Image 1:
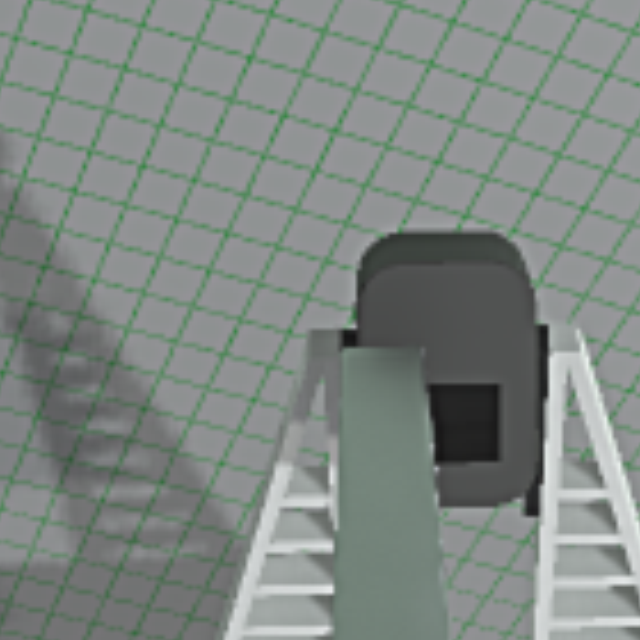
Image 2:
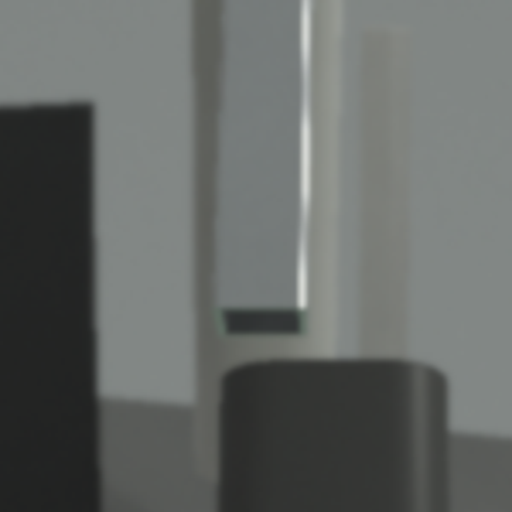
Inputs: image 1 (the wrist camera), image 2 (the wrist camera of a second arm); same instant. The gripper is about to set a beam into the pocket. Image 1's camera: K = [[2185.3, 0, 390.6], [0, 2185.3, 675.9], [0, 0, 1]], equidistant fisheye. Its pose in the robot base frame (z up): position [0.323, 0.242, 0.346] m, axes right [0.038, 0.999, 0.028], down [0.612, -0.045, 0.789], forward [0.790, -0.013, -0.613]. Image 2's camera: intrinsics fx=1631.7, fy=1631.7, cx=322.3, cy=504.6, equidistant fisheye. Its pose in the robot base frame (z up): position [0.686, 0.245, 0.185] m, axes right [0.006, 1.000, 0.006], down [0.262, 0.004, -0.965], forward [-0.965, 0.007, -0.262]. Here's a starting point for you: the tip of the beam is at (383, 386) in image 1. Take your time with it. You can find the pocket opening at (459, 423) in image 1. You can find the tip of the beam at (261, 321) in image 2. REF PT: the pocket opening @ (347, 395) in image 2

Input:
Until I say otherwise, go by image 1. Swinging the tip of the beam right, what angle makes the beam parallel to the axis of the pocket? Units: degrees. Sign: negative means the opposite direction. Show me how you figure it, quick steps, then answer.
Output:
Tip at (383, 386)
50 mm back along its center line: (388, 533)
If it were straight, that would be at (384, 511)
The difference has a component of 3.4 px right
At about 10.12 px/mm, that's 3.4 / 10.12 = 0.3 mm
Its rear end leans asin(0.3 / 50) = 0° that way
Final answer: 0

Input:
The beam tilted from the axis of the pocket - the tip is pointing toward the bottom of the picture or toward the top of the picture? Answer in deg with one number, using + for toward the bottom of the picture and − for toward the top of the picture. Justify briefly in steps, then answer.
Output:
Tip at (383, 386)
50 mm back along its center line: (388, 533)
If it were straight, that would be at (384, 511)
The difference has a component of 22.5 px toward the bottom of the picture
At about 9.63 px/mm, that's 22.5 / 9.63 = 2.3 mm
Its rear end leans asin(2.3 / 50) = 3° that way, so its tip points toward the top of the picture
Final answer: -3

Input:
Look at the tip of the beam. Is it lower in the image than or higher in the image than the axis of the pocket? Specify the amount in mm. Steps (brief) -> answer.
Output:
Tip at (383, 386), pocket at (459, 423)
Gap along the axis ≈ 11.3 mm
Pushed straight in, it lands at (383, 364)
Its miss has a component of 59.2 px toward the top of the picture
Scale that way ≈ 7.67 px/mm
Offset = 59.2 / 7.67 = 7.7 mm
Final answer: Higher, 7.7 mm
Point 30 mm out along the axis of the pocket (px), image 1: (468, 493)
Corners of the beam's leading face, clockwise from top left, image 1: (340, 348), (424, 345), (426, 424), (343, 427)
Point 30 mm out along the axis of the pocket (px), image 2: (346, 136)
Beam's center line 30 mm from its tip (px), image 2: (266, 78)
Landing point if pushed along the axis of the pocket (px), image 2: (260, 419)

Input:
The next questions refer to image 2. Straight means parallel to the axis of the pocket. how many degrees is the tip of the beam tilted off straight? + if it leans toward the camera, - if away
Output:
-3°
